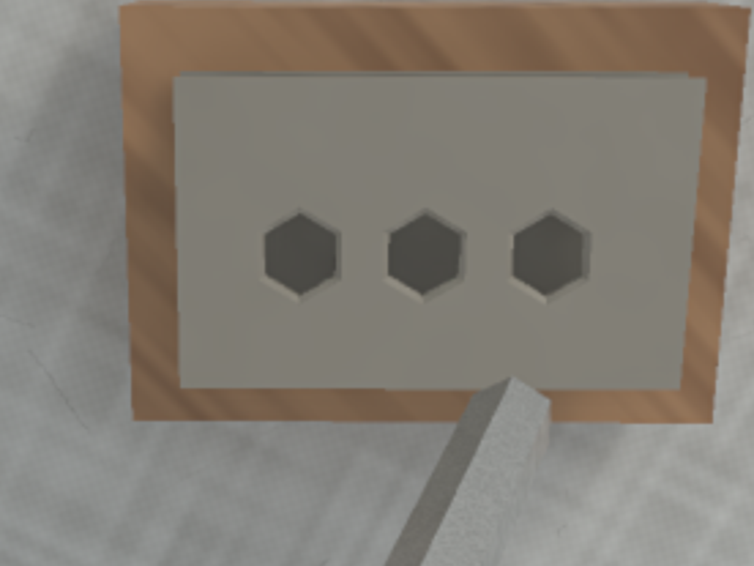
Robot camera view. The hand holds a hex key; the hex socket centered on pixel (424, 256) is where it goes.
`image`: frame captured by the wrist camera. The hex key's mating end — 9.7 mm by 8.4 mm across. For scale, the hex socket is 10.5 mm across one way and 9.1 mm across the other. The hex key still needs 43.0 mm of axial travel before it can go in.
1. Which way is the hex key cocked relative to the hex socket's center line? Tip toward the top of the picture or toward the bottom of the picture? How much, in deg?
Up, 10°
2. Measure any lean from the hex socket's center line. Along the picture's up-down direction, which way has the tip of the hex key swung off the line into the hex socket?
Upward
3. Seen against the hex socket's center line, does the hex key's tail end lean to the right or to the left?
Left
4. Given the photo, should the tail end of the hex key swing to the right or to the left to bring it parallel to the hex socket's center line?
Right
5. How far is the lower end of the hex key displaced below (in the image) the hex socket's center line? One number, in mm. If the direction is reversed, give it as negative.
10.3
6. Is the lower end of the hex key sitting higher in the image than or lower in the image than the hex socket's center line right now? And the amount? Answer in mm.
Lower, 10.3 mm
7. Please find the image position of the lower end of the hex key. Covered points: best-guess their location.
(512, 416)
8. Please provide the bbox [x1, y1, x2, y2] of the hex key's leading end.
[478, 381, 546, 450]
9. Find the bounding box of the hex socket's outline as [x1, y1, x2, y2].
[388, 216, 460, 295]
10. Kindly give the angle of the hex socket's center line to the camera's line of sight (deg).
9°
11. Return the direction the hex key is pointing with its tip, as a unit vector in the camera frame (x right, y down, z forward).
[0.28, -0.53, 0.80]
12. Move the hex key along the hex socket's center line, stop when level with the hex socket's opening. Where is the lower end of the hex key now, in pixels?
(478, 337)
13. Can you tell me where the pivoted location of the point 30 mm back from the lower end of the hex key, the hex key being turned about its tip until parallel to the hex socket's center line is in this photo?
(545, 492)
